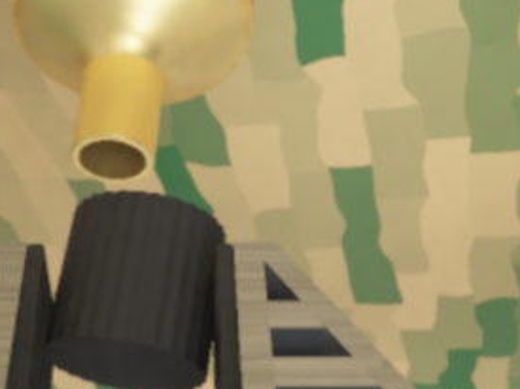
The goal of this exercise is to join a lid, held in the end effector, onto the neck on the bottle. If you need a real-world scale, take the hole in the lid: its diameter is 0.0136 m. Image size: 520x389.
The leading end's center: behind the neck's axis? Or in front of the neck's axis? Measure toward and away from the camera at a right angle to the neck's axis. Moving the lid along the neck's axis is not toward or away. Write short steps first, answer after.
Leading end at (149, 226), neck at (112, 160)
Gap along the axis ≈ 17.6 mm
Pushed straight on, it lands at (161, 115)
Its miss has a component of 50.4 px toward the viewer
Scale that way ≈ 4.16 px/mm
Offset = 50.4 / 4.16 = 12.1 mm
Answer: In front

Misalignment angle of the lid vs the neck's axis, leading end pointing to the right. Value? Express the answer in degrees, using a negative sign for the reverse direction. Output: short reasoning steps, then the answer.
Leading end at (149, 226)
10 mm back along its center line: (136, 302)
If it were straight, that would be at (142, 299)
The difference has a component of 5.9 px to the left
At about 8.42 px/mm, that's 5.9 / 8.42 = 0.7 mm
Its rear end leans asin(0.7 / 10) = 4° that way, so its leading end points to the right
Answer: +4

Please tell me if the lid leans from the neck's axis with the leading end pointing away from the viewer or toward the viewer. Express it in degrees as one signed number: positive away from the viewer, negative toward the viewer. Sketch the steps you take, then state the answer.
If it were straight, the lid would be seen about 59° from end-on
It's seen about 65° from end-on
Its rear end leans 65 - 59 = 6° away from the viewer, so its leading end points toward the viewer
Answer: -6

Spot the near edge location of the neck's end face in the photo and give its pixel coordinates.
(114, 135)

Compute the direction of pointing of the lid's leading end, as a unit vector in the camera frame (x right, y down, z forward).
[0.15, -0.82, 0.55]
